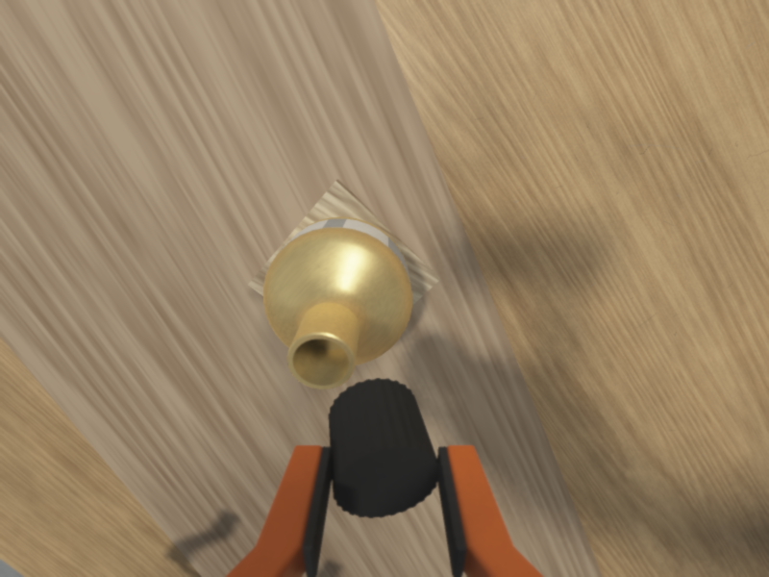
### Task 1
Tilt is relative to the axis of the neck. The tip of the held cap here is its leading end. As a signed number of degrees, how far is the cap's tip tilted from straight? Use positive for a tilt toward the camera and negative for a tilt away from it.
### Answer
+3°

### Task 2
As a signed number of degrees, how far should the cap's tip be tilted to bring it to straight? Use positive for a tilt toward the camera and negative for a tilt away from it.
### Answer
-3°

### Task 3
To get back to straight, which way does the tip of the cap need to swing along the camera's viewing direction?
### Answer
Away from the camera

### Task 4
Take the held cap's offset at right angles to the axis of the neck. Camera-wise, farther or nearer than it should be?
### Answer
Farther

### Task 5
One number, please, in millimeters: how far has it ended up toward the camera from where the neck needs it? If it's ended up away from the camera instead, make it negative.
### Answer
-10.8 mm

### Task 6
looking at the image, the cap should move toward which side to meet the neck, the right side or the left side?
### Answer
the left side

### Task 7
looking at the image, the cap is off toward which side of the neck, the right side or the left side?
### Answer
the right side

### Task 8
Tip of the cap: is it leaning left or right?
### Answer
Left.

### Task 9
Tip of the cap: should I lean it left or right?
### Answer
Right.

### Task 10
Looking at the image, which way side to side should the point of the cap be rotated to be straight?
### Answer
Right
